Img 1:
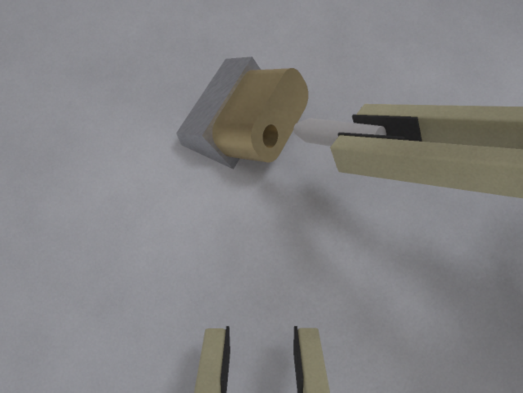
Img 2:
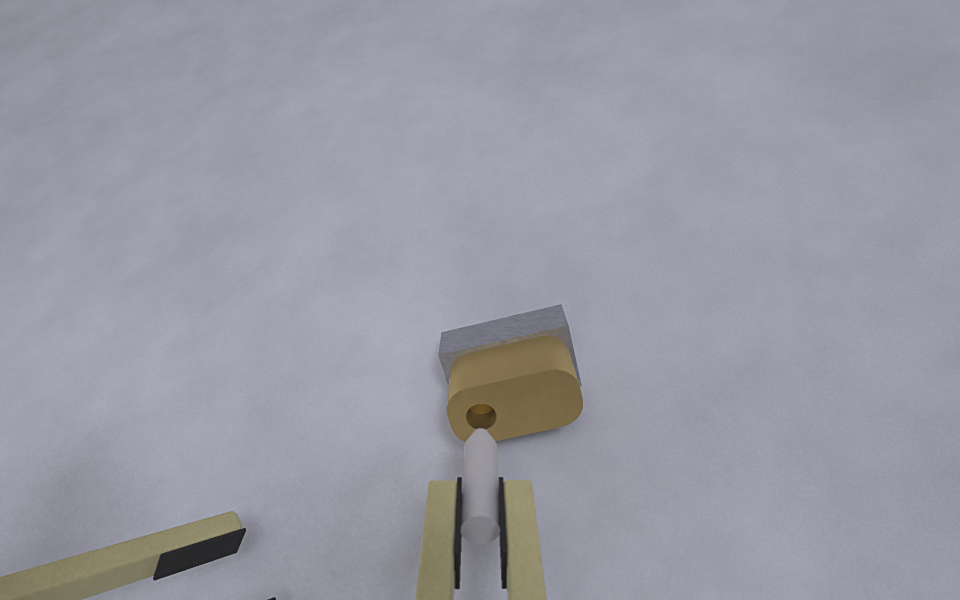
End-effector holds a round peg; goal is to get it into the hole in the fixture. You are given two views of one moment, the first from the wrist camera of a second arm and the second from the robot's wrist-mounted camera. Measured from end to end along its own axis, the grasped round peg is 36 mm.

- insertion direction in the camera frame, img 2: [0.00, -0.39, 0.92]
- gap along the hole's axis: 17.2 mm
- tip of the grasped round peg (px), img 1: [297, 128]
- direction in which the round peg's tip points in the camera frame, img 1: [-0.75, -0.21, 0.62]
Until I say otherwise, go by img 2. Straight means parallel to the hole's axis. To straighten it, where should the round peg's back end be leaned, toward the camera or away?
It should be leaned toward the camera.
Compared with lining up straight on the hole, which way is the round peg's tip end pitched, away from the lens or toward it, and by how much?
Toward the lens, 4°
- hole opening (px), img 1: [270, 136]
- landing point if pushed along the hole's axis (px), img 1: [265, 126]
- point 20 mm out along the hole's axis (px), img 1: [307, 139]
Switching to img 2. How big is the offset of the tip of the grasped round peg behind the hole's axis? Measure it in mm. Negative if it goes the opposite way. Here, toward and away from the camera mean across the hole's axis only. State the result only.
-5.3
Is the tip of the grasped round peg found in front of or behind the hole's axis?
in front
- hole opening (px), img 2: [481, 416]
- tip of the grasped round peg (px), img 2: [480, 434]
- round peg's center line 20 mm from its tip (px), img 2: [480, 482]
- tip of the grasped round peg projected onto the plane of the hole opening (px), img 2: [480, 403]
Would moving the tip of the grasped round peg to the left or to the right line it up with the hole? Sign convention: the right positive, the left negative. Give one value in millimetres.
+0.2
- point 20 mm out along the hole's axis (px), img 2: [481, 454]
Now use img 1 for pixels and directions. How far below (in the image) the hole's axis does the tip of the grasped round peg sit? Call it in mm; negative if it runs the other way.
-4.0
